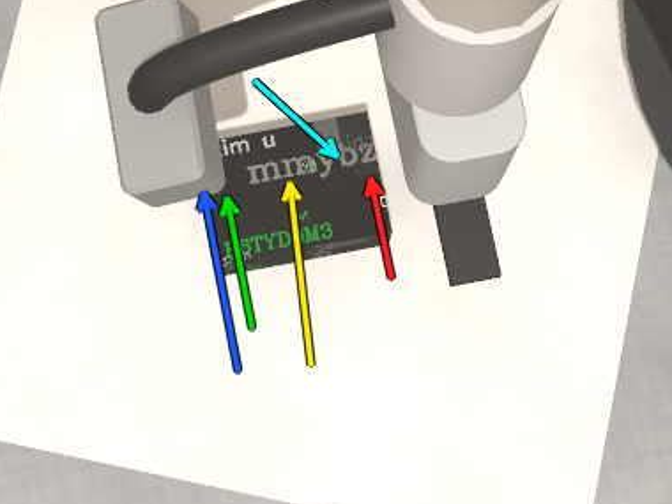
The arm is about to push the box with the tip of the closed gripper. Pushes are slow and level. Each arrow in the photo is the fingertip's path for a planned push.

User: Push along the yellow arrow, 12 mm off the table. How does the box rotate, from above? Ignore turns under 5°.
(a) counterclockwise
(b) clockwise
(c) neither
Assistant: c
